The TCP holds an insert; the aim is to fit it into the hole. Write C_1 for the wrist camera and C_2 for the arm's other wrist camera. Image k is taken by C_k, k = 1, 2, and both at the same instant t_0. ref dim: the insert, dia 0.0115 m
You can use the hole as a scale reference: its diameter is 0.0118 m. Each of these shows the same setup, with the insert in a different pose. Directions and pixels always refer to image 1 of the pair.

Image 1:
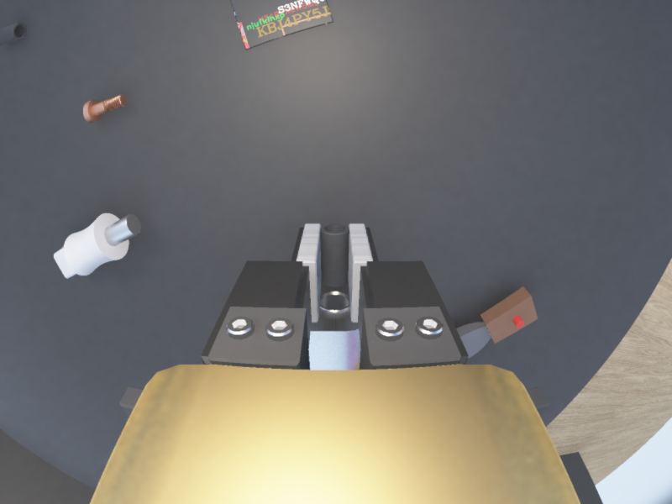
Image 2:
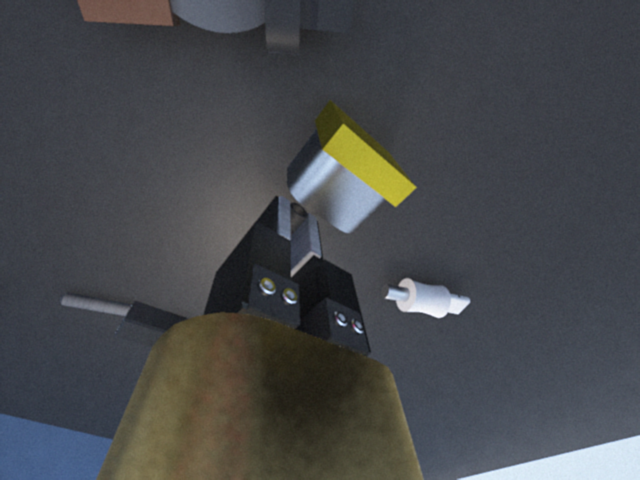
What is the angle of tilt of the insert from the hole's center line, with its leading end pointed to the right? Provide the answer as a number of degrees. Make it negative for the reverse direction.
0

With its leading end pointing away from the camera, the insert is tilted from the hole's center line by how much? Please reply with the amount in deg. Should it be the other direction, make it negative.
0
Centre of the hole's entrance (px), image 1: (334, 300)

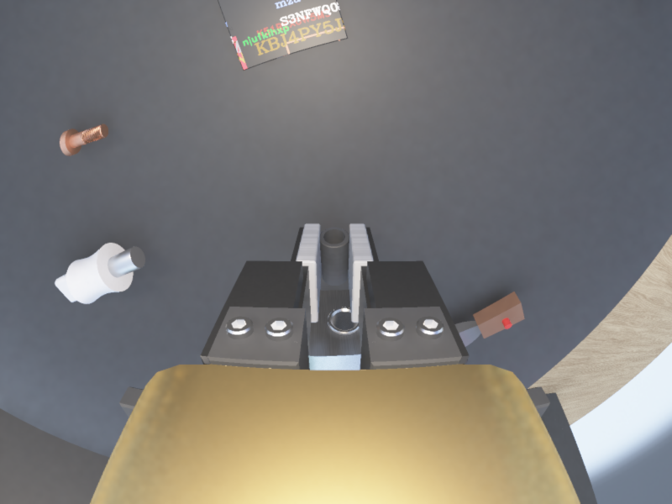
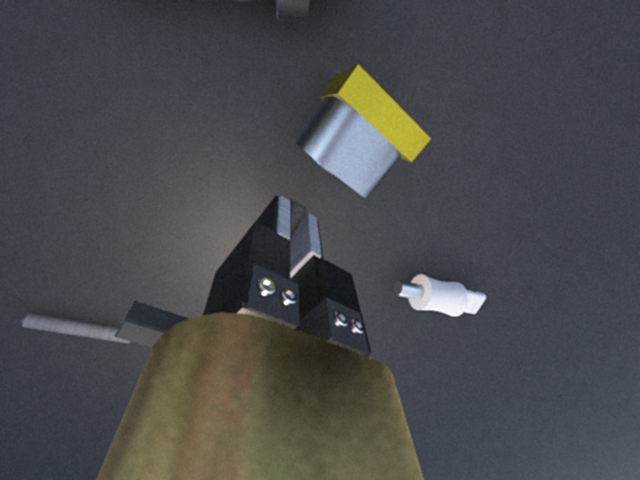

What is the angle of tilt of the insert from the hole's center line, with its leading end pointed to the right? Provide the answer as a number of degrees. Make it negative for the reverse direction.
1

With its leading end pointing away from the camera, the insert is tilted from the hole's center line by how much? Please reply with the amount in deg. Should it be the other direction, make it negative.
8
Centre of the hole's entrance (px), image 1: (344, 319)
